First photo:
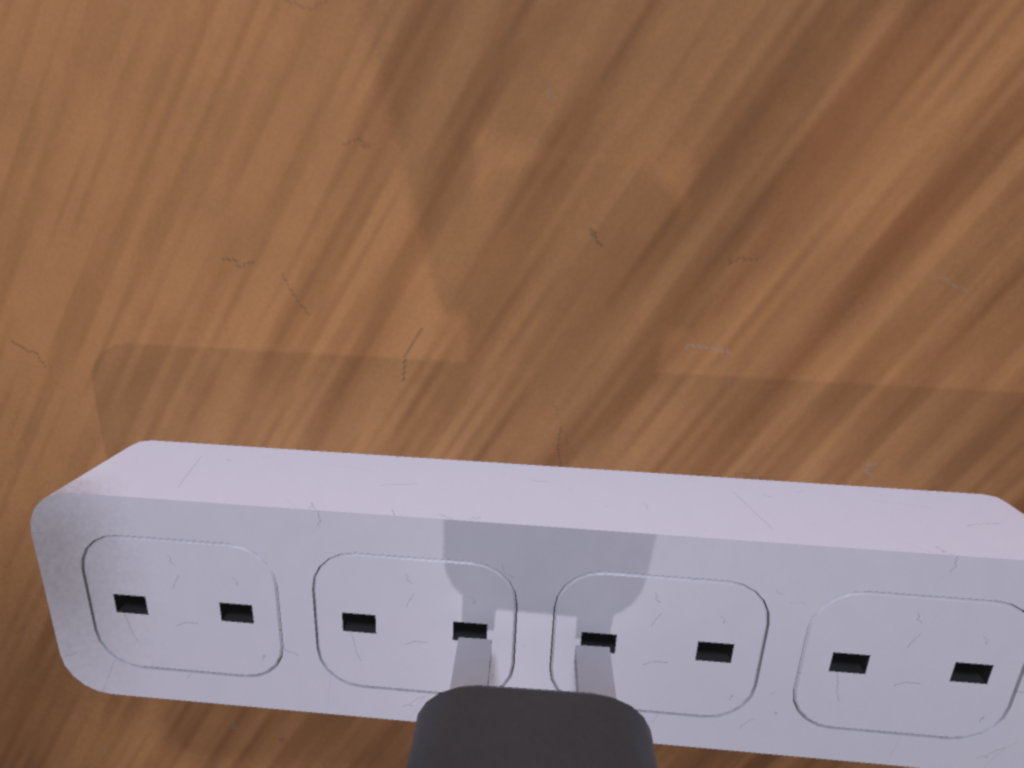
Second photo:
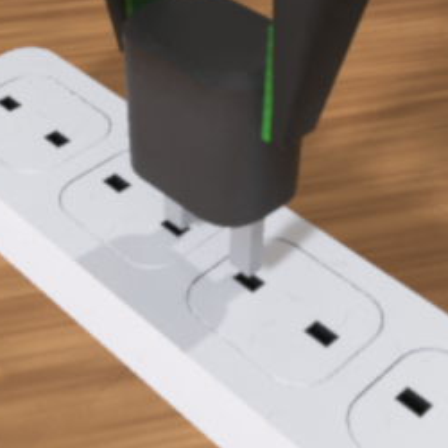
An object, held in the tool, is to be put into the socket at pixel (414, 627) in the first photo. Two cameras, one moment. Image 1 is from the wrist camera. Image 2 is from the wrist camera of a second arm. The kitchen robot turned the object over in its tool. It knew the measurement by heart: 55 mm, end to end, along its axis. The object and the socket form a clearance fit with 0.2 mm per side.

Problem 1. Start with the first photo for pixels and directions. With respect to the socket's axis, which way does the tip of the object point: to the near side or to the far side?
near side
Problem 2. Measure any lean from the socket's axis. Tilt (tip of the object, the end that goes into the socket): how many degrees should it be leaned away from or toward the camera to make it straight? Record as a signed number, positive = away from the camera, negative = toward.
4°
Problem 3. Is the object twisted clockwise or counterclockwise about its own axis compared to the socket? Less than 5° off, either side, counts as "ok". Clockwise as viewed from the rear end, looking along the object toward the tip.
ok
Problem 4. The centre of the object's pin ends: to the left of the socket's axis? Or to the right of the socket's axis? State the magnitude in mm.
23.3 mm right
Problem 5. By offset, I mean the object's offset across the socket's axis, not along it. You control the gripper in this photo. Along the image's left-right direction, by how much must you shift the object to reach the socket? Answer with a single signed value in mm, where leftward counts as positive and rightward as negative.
+23.3 mm
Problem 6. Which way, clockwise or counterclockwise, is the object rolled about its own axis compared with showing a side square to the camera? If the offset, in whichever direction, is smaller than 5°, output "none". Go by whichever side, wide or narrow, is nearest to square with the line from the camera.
none
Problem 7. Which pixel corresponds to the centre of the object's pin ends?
[533, 648]
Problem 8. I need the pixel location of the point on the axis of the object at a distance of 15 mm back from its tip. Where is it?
[532, 718]
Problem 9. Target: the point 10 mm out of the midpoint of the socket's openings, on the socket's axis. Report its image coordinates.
[402, 665]
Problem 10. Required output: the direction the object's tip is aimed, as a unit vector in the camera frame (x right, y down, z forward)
[0.05, -0.37, 0.93]
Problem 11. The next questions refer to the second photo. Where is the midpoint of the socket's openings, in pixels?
[284, 306]
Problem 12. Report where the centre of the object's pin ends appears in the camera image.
[211, 243]
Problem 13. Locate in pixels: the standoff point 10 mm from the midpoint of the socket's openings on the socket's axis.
[286, 275]
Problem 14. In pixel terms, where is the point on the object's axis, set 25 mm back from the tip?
[213, 156]
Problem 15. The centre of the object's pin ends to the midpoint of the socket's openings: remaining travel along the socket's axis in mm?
2.8 mm
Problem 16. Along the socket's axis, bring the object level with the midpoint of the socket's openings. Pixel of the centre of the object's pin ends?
[211, 252]
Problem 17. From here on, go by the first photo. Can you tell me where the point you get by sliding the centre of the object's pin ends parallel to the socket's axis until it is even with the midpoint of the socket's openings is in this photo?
[533, 637]
